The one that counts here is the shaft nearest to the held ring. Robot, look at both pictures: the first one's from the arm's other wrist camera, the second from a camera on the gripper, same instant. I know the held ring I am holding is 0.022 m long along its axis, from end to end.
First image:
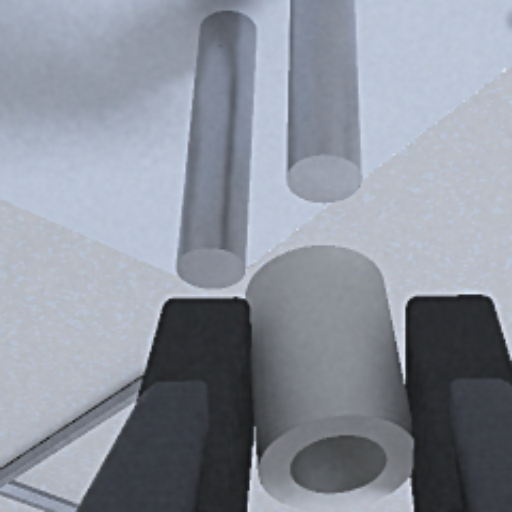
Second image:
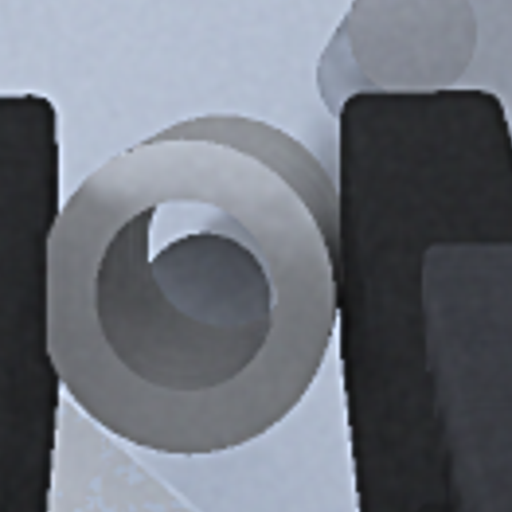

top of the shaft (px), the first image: (324, 179)
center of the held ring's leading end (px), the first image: (314, 292)
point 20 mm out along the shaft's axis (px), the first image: (325, 328)
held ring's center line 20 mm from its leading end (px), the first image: (336, 450)
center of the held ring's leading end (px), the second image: (223, 245)
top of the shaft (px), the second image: (205, 303)
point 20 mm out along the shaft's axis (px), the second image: (205, 310)
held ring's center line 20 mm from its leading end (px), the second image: (188, 290)
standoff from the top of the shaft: 13.1 mm
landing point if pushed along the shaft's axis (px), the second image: (221, 246)
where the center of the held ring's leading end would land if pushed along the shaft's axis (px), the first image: (314, 198)
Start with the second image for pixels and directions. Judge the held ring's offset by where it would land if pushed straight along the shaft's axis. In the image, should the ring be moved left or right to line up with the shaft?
Left
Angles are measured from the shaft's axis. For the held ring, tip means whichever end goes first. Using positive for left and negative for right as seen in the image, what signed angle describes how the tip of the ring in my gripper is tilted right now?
-6.1°
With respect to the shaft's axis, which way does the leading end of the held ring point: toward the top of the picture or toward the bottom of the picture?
up
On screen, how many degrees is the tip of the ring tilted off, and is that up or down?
6.7°, up
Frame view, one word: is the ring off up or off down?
up
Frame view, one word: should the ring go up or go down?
down
